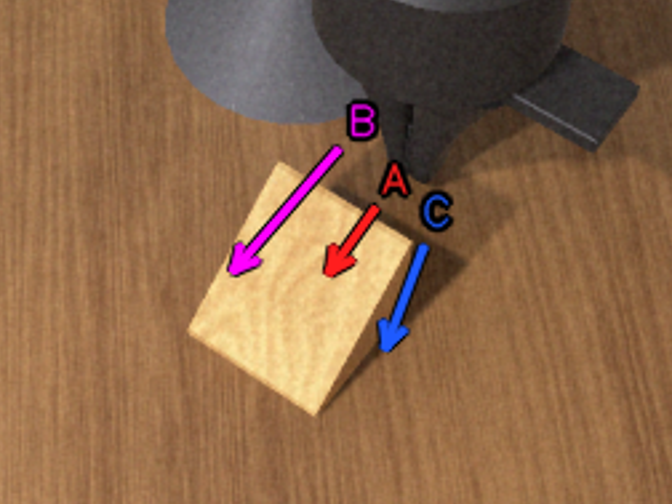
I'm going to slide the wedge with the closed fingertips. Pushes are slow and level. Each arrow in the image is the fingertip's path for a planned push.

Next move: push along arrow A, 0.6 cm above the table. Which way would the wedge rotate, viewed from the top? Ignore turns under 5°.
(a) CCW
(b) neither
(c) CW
b
